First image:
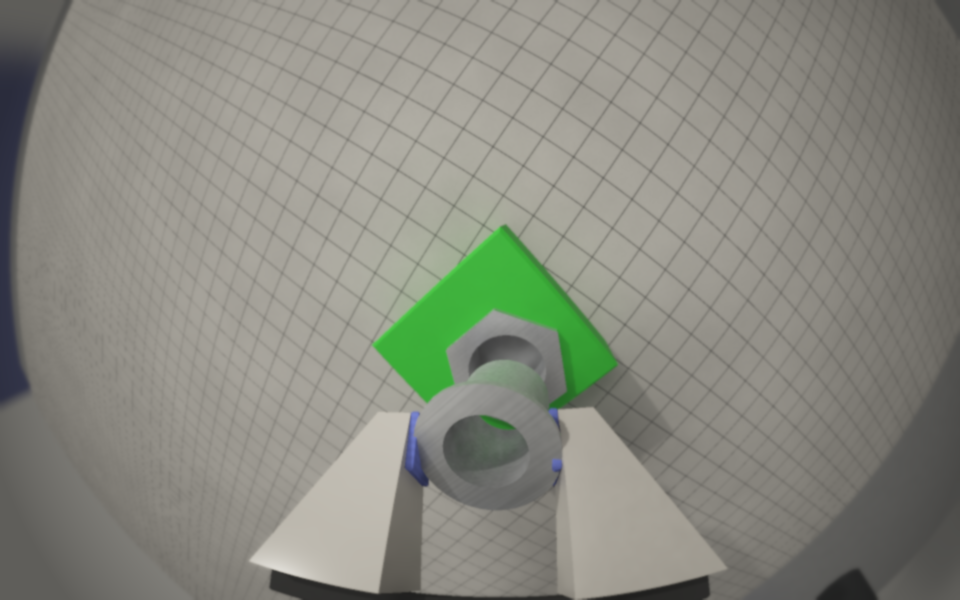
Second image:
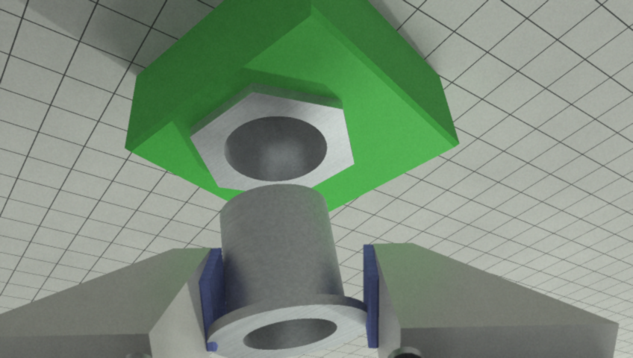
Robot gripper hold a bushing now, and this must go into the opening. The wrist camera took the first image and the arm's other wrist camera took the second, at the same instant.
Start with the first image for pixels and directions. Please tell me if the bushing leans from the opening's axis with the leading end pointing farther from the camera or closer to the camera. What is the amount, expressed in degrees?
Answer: farther, 3.2°
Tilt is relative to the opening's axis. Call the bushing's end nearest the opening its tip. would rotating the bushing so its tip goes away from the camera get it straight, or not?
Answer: no
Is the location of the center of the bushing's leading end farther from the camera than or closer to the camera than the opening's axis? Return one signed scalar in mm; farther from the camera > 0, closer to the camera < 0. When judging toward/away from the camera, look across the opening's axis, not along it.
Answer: 0
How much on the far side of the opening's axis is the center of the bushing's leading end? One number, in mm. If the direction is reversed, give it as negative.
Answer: 0
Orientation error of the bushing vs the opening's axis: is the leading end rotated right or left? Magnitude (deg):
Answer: right, 5.3°
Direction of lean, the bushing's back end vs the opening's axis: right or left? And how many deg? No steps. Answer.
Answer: left, 5.3°
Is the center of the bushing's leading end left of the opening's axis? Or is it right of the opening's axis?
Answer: right
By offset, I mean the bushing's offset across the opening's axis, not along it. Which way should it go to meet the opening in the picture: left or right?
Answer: Left
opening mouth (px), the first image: [506, 371]
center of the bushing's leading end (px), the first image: [506, 400]
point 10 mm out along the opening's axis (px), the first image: [504, 385]
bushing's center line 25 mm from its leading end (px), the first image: [488, 445]
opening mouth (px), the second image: [276, 151]
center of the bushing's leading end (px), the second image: [273, 212]
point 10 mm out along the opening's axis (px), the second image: [277, 183]
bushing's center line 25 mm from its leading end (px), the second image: [288, 317]
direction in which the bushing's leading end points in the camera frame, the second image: [-0.16, -0.84, 0.52]
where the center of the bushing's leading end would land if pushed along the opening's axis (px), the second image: [271, 149]
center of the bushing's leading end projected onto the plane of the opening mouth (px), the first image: [510, 373]
